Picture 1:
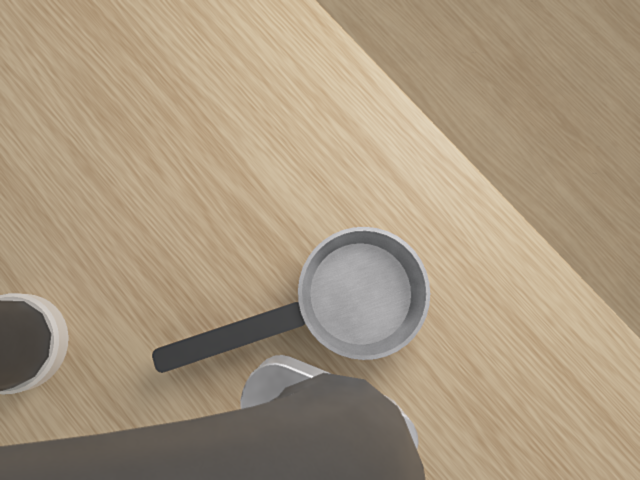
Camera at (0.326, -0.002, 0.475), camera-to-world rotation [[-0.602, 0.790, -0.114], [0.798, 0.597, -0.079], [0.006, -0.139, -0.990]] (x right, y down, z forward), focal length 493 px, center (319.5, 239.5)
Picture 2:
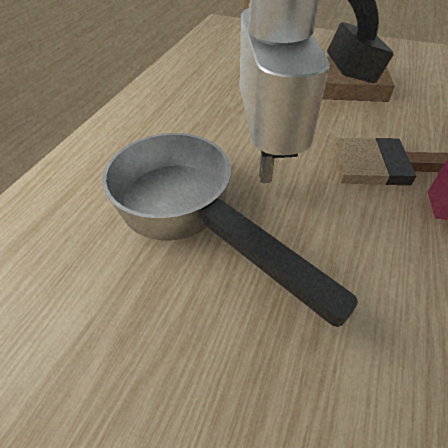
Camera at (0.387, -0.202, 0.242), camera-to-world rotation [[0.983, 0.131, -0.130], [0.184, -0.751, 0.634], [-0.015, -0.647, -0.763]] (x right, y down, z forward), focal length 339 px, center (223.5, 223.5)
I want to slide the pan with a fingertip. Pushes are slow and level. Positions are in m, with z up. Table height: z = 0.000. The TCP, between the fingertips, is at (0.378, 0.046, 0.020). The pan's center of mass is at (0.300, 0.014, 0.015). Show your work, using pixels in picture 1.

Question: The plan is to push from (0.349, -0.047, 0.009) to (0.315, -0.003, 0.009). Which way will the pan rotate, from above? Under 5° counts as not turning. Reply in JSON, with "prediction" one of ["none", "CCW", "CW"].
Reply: Center of mass: (347, 297)
Path: (264, 300) to (323, 299)
Looking along the push, its line passes 0.001 m right of the center of mass.
That leaves almost no lever to turn it.
Answer: {"prediction": "none"}
